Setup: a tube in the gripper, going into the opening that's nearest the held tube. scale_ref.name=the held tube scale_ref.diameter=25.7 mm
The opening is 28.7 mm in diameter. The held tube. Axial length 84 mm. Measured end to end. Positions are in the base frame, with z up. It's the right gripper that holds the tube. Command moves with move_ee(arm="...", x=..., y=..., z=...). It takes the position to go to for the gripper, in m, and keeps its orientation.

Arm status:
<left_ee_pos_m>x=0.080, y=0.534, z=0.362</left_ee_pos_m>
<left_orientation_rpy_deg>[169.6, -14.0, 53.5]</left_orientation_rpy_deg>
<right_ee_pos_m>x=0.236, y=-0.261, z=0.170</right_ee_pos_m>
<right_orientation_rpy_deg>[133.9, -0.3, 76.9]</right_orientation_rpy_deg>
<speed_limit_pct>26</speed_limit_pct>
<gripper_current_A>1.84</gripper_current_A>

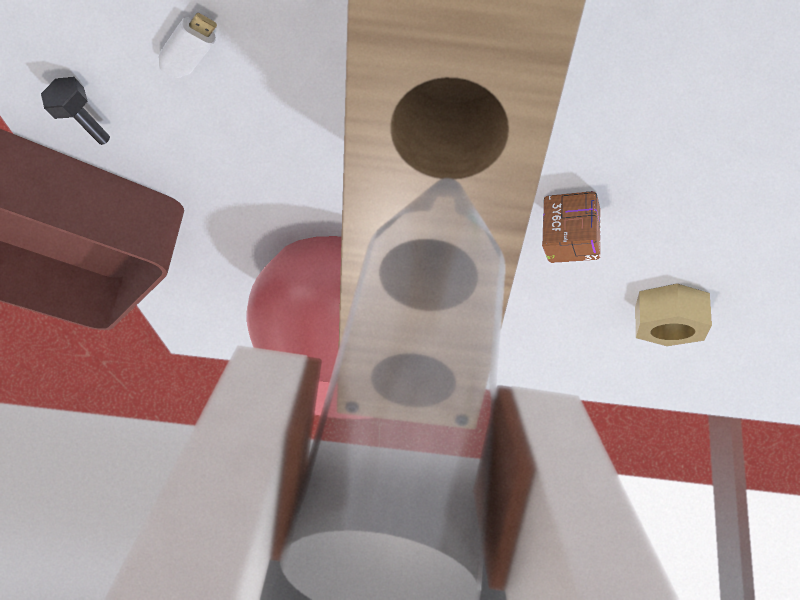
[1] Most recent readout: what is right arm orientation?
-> [133.9, -0.3, 76.9]
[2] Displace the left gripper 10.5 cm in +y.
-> move_ee(arm="left", x=0.080, y=0.639, z=0.362)
